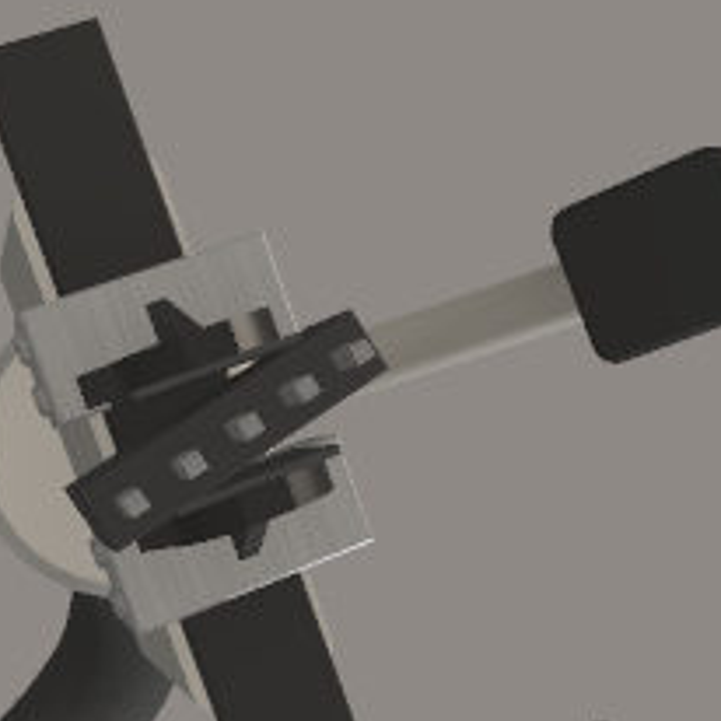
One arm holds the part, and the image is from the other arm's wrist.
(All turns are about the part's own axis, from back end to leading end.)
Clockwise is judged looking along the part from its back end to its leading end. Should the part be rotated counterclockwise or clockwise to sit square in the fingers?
counterclockwise
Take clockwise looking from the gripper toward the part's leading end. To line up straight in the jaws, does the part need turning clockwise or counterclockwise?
counterclockwise
